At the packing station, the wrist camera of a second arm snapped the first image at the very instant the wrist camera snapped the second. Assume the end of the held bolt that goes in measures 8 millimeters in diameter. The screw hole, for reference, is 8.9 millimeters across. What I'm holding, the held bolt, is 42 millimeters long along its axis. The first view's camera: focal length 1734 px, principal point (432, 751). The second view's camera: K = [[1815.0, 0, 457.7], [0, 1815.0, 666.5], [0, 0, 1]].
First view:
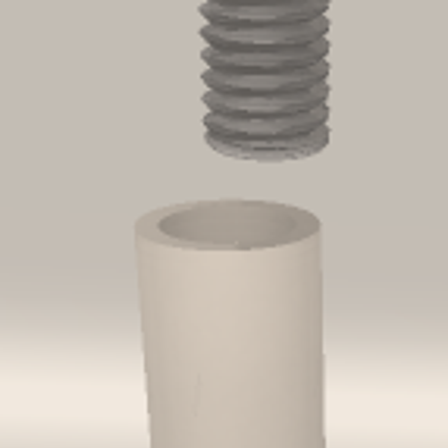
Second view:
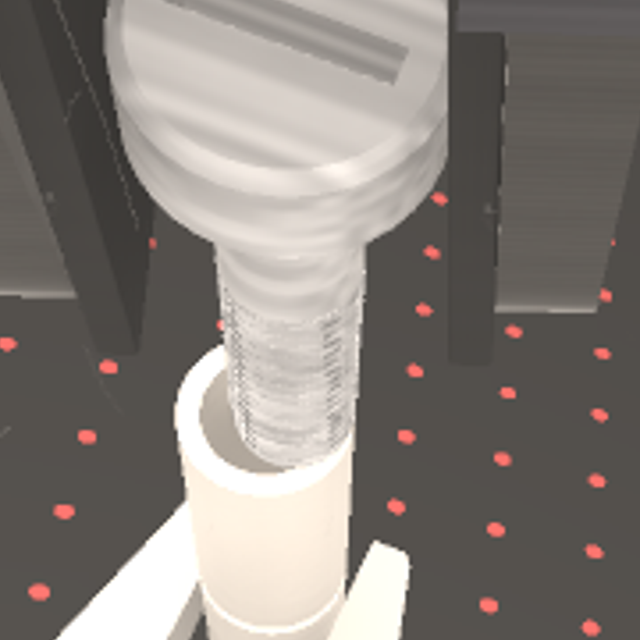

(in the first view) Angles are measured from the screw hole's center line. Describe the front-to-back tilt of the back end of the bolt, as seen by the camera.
Leaning toward the camera
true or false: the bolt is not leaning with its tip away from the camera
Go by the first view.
false
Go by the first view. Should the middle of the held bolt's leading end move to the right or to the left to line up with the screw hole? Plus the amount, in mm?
left, 2.7 mm
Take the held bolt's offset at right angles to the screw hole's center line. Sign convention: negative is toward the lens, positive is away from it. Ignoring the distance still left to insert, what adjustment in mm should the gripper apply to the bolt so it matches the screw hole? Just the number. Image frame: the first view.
1.8
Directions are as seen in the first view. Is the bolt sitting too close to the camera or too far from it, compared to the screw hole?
Too close
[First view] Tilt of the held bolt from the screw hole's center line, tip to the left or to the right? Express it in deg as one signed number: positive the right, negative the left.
-1
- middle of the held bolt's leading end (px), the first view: (266, 142)
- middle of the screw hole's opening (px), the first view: (227, 224)
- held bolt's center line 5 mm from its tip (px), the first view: (265, 58)
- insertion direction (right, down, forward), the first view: [-0.02, 0.85, 0.53]
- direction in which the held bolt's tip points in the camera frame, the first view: [-0.04, 0.81, 0.58]
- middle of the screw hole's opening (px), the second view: (265, 414)
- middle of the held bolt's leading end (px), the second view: (294, 412)
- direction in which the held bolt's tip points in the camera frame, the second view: [-0.08, 0.25, 0.96]
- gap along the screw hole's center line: 5.5 mm
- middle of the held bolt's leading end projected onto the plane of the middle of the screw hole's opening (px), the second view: (294, 449)
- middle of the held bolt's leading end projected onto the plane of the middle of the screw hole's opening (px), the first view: (269, 231)
